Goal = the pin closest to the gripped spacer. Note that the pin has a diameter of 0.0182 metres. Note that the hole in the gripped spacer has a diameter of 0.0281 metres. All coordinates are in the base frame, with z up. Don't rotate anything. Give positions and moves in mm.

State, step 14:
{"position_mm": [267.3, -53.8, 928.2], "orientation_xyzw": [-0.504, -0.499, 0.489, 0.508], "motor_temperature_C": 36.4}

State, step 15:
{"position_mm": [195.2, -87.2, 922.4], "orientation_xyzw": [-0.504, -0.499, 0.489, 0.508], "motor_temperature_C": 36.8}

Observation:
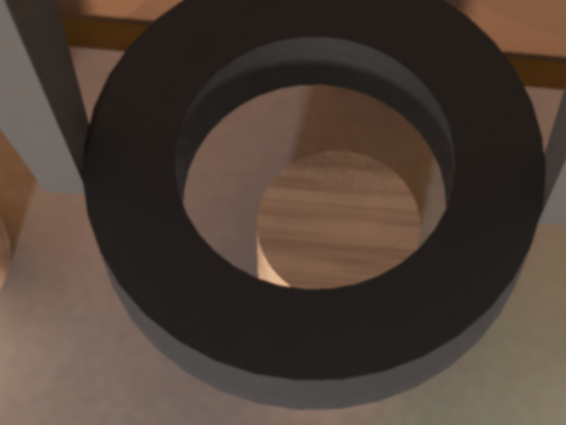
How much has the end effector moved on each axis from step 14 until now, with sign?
[-72.1, -33.4, -5.8]
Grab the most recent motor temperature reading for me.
36.8 C
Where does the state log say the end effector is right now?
[195.2, -87.2, 922.4]
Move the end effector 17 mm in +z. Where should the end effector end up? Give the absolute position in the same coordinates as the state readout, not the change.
[195.2, -87.2, 939.4]
